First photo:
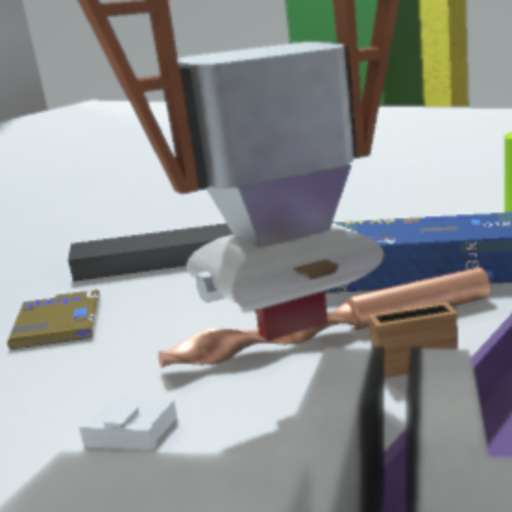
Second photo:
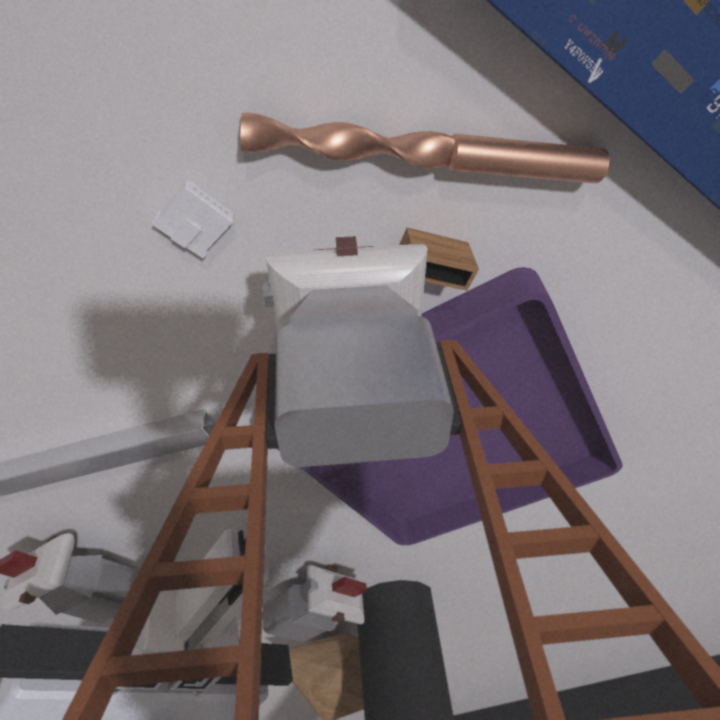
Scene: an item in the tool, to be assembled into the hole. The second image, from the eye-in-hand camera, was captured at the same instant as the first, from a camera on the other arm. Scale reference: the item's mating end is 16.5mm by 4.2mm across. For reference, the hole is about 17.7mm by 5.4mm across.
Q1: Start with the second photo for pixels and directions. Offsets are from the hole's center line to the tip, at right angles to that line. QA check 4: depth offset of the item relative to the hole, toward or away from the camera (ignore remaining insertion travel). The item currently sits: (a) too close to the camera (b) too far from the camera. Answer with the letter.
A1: a

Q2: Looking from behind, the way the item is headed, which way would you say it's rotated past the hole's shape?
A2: Counterclockwise.

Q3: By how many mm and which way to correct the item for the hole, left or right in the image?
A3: 25.3 mm right

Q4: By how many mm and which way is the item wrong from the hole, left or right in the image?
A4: 25.3 mm left

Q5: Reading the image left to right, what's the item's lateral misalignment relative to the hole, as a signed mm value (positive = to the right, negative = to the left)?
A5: -25.3 mm
